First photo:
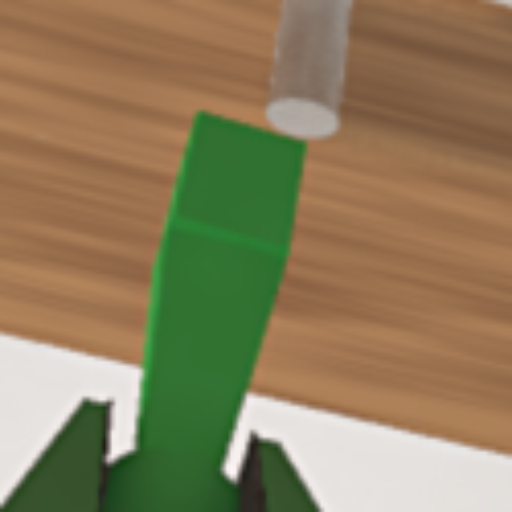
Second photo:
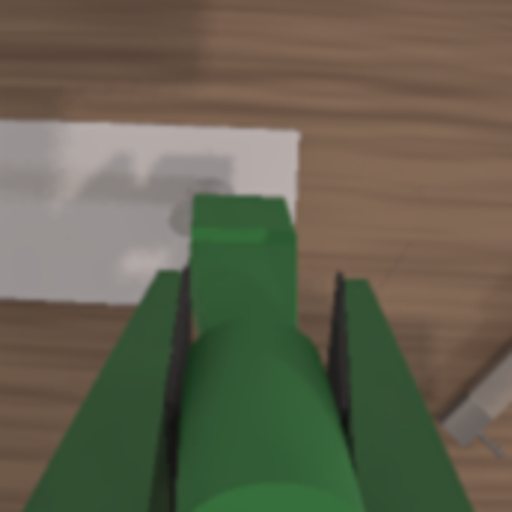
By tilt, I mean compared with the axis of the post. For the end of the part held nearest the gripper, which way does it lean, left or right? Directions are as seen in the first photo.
left
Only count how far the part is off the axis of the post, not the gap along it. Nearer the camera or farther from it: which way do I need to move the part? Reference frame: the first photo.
Farther from it.
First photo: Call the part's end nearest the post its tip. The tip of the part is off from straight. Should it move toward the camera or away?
toward
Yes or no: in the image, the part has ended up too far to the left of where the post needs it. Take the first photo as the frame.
Yes
